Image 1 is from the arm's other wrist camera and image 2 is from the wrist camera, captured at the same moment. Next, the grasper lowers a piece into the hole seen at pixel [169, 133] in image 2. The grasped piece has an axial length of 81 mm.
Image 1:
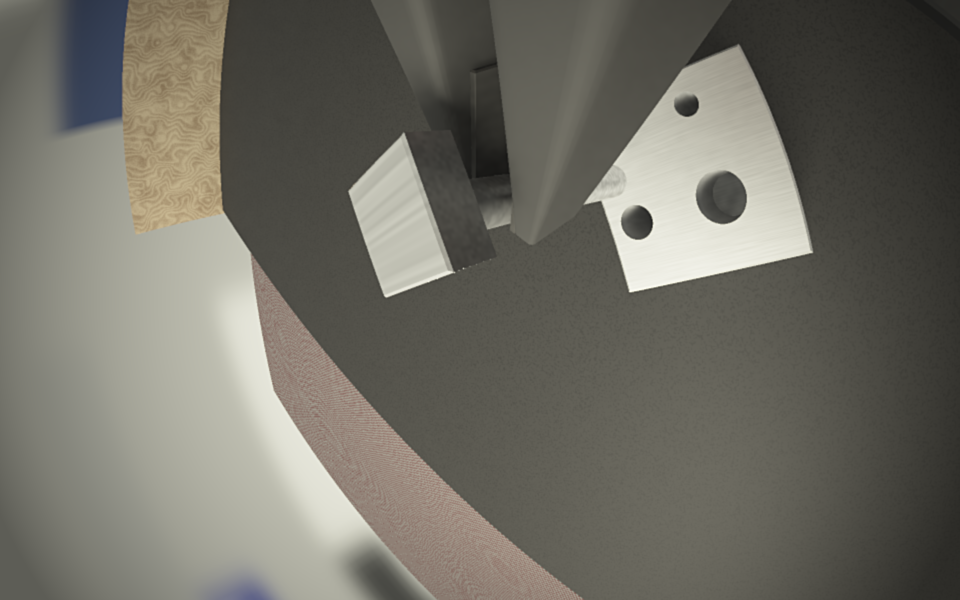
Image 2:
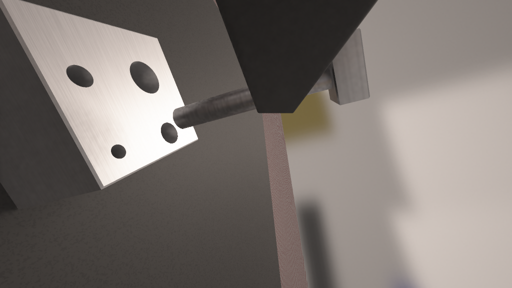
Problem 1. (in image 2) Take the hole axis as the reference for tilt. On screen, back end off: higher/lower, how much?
Lower, 2.6°
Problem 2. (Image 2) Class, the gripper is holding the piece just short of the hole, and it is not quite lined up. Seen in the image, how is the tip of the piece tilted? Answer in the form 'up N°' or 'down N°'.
up 2.6°
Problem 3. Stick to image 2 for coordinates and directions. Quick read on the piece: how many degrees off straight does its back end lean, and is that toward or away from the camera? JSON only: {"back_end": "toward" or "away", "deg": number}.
{"back_end": "away", "deg": 2.4}
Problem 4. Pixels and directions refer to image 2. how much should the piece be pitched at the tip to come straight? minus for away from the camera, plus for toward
-2.4°
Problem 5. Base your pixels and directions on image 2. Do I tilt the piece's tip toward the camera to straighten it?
No.
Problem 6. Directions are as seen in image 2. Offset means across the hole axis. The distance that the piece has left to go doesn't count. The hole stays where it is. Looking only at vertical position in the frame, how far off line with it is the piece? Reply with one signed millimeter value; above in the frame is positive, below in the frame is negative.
+5.4 mm
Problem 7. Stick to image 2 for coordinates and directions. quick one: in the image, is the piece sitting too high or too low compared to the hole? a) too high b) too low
a
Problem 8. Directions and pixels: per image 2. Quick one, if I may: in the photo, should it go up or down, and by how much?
Down, 5.4 mm
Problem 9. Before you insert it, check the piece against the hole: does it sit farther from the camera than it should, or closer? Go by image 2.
Closer
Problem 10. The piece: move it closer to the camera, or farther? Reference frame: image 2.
Farther
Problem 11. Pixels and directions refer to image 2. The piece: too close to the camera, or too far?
Too close
